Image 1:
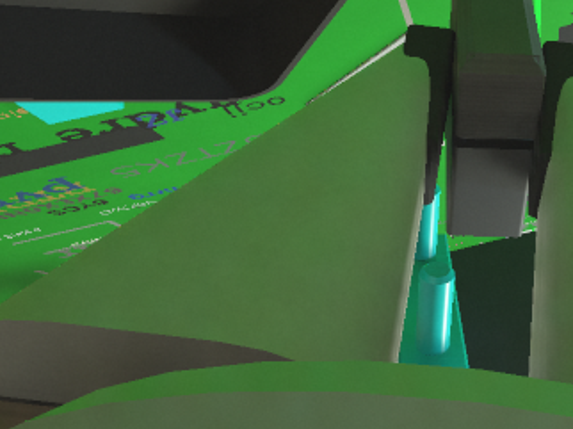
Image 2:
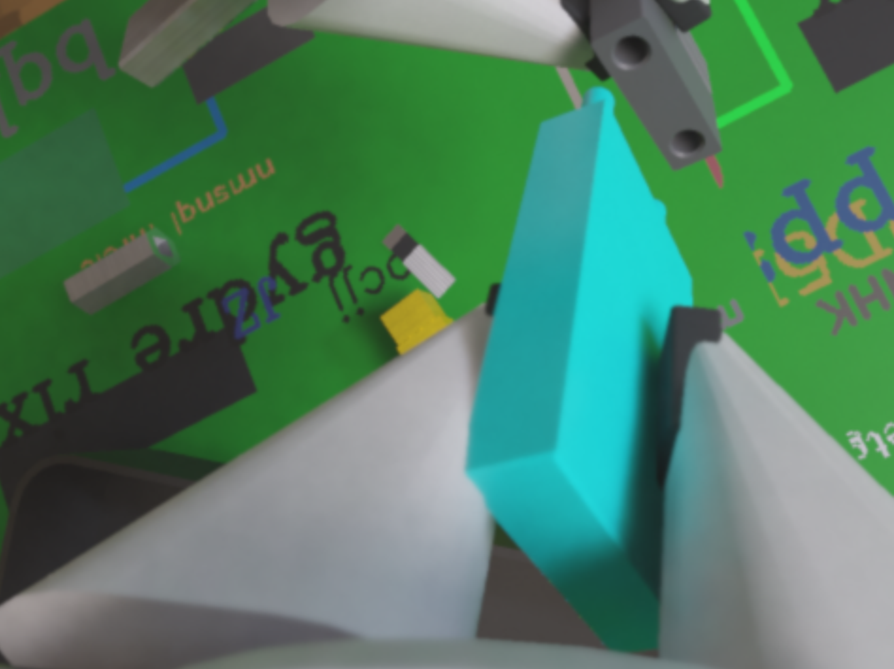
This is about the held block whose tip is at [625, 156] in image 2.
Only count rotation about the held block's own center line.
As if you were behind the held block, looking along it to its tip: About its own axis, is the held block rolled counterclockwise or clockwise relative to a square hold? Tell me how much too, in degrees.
30° counterclockwise
